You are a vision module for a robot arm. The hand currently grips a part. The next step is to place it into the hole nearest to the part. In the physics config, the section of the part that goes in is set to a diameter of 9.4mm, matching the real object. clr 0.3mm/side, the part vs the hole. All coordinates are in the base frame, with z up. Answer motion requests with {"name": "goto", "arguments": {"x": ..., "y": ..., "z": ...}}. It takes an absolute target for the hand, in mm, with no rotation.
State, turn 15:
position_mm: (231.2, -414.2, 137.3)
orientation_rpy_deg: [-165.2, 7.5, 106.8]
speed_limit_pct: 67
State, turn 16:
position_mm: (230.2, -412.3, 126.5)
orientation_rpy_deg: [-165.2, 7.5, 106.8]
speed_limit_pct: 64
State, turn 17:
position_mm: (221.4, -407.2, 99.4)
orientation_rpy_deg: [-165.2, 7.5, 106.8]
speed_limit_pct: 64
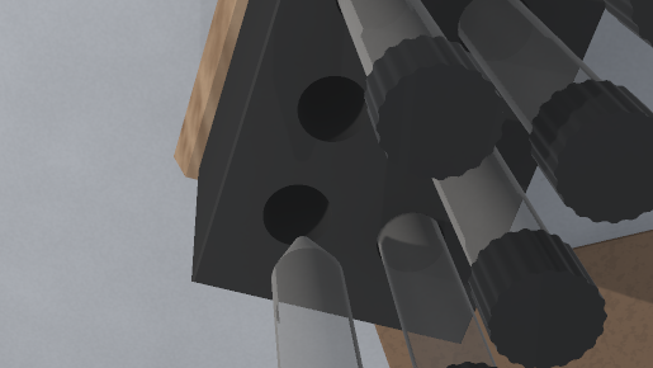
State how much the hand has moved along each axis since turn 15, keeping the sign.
(-9.8, 7.0, -37.9)
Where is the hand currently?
(221.4, -407.2, 99.4)
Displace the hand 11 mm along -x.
{"name": "goto", "arguments": {"x": 210.4, "y": -407.2, "z": 99.4}}
